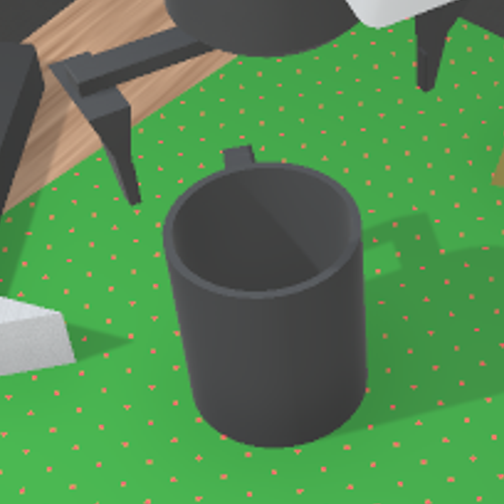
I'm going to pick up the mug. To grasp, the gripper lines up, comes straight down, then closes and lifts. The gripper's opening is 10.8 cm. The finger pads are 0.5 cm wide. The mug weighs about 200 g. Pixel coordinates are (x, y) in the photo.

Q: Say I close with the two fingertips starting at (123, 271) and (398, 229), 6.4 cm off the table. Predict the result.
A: It's held firmly, and lifts cleanly.
